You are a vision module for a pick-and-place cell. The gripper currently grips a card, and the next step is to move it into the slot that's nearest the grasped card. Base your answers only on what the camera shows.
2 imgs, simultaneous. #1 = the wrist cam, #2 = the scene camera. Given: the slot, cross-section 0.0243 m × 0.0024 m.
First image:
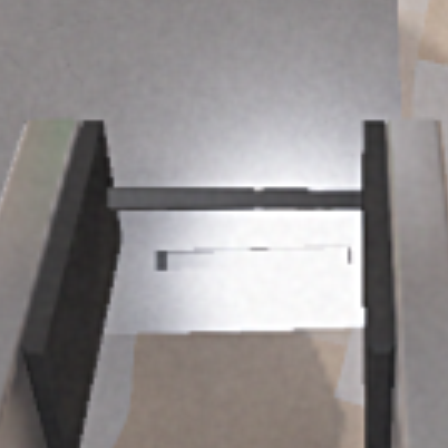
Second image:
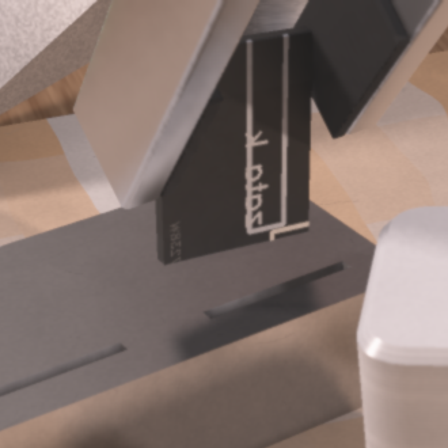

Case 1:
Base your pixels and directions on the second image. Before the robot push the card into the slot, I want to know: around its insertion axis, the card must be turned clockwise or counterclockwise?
Counterclockwise
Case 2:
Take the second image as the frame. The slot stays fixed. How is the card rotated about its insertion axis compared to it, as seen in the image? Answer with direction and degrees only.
clockwise 2 degrees
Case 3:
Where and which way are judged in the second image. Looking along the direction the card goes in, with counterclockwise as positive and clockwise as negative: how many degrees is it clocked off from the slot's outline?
-2°
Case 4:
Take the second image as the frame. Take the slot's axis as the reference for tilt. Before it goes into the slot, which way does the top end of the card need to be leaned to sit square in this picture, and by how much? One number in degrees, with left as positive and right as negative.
6°
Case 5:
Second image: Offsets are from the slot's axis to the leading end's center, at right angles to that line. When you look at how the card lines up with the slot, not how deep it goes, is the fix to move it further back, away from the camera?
No
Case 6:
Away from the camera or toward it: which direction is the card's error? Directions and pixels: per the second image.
Away from the camera.
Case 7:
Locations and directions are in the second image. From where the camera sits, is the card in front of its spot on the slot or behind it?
behind
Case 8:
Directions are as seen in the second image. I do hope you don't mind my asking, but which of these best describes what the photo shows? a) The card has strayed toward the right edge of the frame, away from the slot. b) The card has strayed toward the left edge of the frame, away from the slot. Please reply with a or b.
b
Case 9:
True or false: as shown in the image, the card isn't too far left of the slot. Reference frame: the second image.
False
